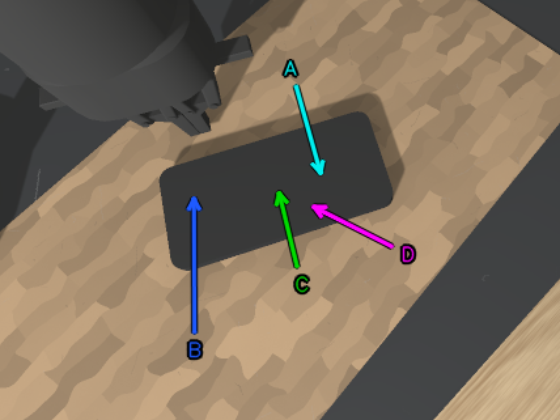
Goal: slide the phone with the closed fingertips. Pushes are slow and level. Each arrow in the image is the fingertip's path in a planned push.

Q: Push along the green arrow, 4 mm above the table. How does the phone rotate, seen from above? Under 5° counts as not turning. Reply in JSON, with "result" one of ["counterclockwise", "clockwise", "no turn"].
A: {"result": "no turn"}
